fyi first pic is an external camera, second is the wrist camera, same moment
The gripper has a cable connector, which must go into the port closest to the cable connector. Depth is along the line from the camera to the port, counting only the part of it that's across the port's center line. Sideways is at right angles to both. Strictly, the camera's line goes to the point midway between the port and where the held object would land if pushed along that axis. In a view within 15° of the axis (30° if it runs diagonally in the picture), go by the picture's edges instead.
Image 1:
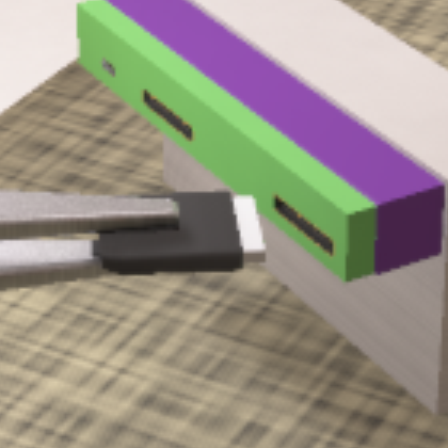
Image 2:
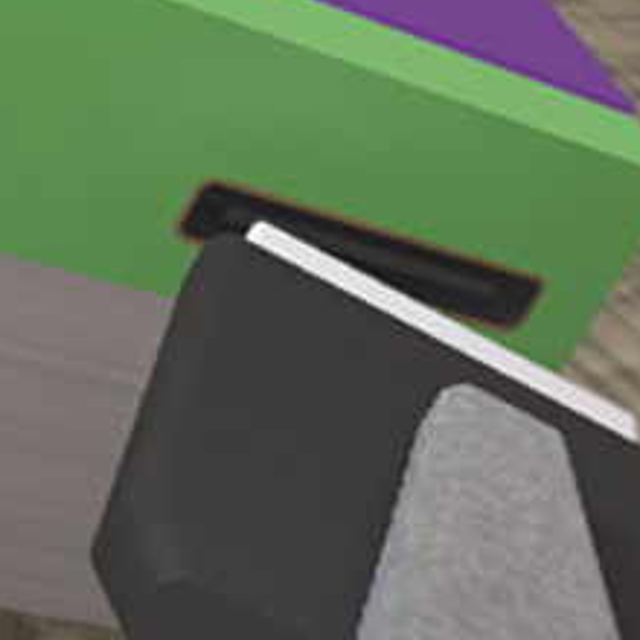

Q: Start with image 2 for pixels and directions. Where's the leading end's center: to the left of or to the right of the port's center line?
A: right

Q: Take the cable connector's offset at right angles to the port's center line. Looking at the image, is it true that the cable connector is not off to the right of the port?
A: No

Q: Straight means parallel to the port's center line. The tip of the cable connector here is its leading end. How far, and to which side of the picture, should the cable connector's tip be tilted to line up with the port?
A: 14.1° to the left

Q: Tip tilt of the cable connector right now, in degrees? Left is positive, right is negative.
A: -14.1°

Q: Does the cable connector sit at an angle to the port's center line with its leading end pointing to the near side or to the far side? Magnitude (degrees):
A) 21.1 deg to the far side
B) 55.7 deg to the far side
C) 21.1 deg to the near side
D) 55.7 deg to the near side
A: A

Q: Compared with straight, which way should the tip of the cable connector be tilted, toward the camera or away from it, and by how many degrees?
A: Toward the camera, 21.1°

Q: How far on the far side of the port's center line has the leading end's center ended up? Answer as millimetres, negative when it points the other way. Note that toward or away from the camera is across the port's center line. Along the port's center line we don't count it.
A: -2.3
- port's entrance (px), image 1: (303, 225)
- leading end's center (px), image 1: (259, 228)
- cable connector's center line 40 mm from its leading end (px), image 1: (122, 234)
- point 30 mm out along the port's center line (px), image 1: (215, 251)
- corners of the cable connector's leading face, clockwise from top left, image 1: (253, 195), (265, 250), (265, 263), (253, 208)
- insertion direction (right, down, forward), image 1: [0.87, -0.23, 0.44]
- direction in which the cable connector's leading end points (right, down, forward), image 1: [1.00, -0.03, 0.07]
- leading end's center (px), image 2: (436, 342)
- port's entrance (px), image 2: (368, 258)
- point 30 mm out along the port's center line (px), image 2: (509, 514)
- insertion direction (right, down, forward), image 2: [-0.37, -0.45, 0.81]
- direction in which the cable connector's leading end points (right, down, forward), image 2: [0.00, -0.26, 0.96]
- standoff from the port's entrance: 14.6 mm
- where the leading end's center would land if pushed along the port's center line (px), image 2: (372, 229)
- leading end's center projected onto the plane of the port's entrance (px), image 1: (301, 216)
